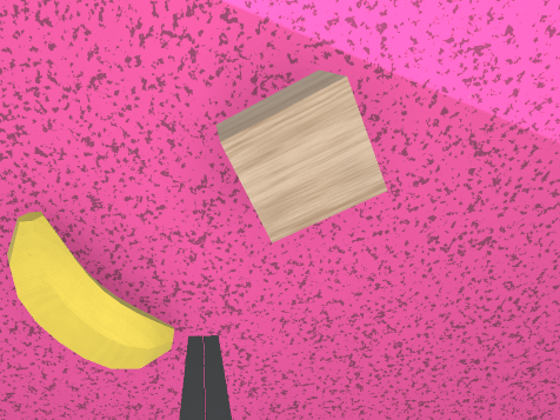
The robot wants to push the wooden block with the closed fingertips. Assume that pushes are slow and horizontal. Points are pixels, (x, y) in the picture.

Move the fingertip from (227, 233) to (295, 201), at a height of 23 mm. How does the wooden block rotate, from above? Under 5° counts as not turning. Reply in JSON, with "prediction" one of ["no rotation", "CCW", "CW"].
{"prediction": "CCW"}
